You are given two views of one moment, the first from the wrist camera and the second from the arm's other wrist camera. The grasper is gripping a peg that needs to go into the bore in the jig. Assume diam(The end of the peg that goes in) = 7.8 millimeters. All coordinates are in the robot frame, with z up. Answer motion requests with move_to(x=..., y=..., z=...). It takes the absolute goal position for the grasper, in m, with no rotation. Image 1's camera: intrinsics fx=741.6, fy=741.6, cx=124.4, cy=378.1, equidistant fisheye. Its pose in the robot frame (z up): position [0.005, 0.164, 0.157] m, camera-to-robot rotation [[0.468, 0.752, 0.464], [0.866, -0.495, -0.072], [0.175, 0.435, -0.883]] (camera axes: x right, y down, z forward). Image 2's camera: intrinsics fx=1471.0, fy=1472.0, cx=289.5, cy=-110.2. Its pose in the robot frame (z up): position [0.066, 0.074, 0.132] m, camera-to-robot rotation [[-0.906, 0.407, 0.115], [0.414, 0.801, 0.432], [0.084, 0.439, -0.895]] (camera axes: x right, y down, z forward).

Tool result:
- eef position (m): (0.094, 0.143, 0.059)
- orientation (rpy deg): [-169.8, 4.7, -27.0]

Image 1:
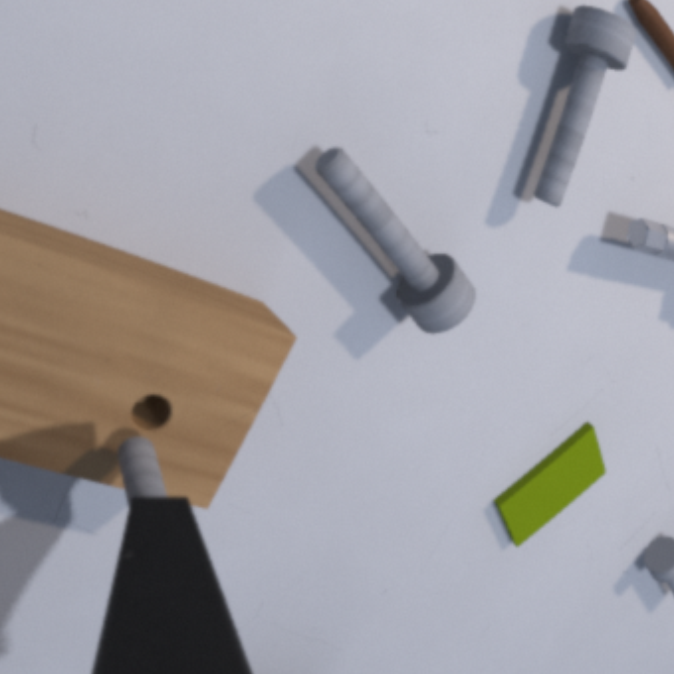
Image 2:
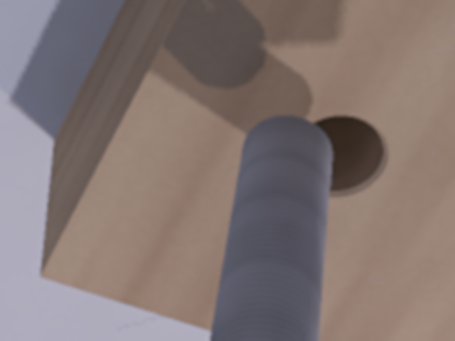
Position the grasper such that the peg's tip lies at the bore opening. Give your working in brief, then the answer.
Now at (0.094, 0.143, 0.059)
Move by (-0.003, 0.006, -0.005)
x: 0.094 - 0.003 = 0.091
y: 0.143 + 0.006 = 0.149
z: 0.059 - 0.005 = 0.054
Answer: move_to(x=0.091, y=0.149, z=0.054)
